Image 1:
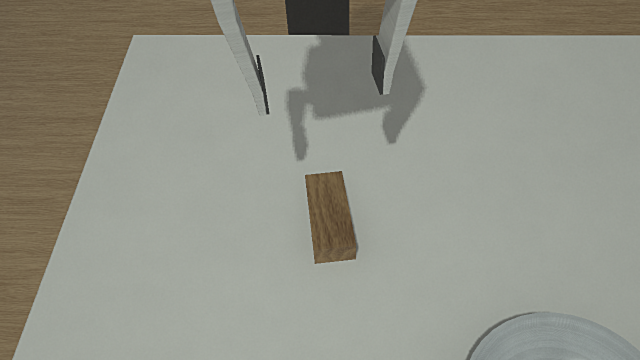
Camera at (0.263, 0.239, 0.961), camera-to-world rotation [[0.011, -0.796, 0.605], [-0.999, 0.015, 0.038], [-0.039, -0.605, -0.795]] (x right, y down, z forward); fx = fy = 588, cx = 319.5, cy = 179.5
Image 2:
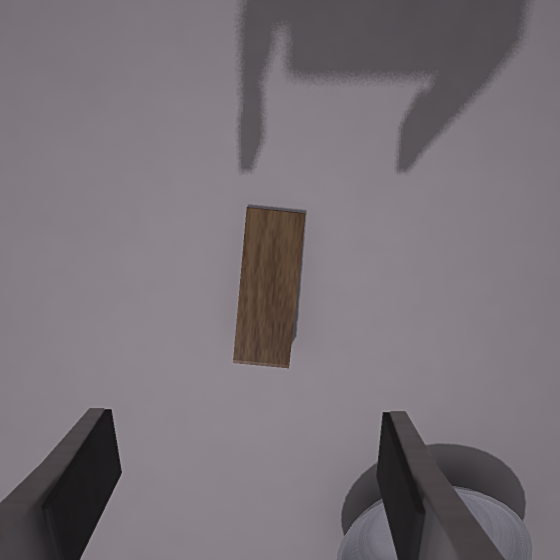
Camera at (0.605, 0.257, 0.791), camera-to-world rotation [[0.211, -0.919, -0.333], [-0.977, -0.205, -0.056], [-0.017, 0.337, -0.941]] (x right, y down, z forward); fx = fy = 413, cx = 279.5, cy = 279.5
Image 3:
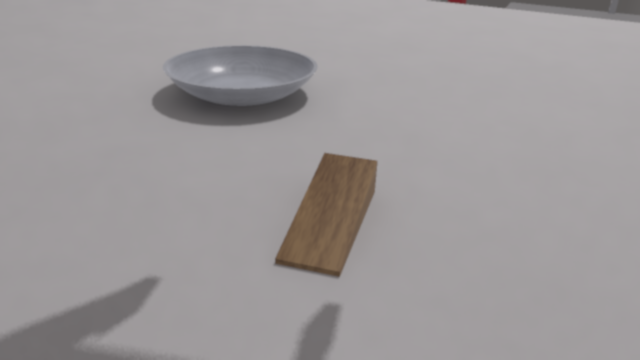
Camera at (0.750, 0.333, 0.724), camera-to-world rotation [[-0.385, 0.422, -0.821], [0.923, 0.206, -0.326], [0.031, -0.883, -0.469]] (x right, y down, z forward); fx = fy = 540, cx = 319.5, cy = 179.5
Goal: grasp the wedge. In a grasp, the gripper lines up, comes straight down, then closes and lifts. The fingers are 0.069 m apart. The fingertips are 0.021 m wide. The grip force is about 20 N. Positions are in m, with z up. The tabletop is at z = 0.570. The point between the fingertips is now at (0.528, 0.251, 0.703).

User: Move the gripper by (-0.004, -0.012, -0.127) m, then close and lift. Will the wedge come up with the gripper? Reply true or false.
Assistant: true

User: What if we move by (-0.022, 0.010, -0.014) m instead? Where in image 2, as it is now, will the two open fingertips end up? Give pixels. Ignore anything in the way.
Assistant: (98, 458) and (319, 461)

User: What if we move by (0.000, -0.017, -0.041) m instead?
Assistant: (209, 369) and (401, 371)
